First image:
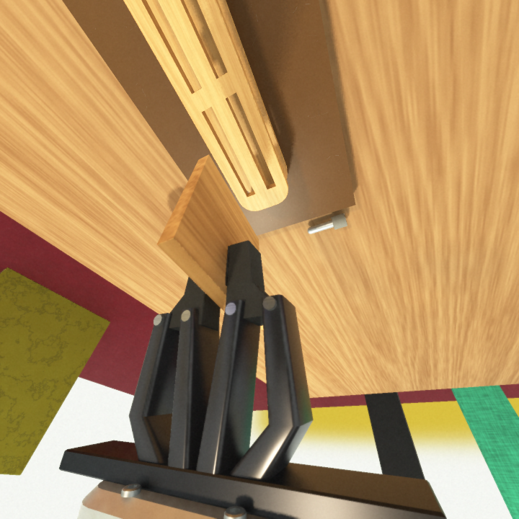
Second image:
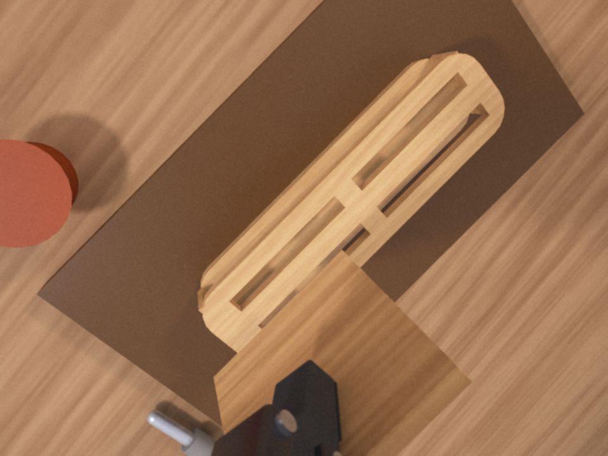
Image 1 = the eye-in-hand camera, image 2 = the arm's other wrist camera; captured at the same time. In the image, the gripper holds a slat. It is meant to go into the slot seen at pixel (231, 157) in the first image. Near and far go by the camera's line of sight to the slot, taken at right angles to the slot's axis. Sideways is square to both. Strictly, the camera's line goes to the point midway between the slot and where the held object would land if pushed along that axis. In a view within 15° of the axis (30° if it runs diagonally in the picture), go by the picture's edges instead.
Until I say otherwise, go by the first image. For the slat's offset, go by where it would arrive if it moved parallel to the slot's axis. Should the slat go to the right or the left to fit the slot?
It should go to the left.

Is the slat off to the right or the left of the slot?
It's off to the right.

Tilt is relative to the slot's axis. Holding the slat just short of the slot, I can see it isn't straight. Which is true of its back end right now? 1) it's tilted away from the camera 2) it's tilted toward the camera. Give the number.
2

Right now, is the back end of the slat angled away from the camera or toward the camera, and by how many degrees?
Toward the camera, 3.2 degrees

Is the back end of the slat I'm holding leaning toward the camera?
Yes.

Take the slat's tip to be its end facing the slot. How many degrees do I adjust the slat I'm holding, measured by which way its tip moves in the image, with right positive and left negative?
3.6°

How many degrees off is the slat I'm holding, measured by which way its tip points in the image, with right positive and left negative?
-3.6°

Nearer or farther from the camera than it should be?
farther

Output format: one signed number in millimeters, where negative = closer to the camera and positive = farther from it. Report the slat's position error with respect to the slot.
9.3
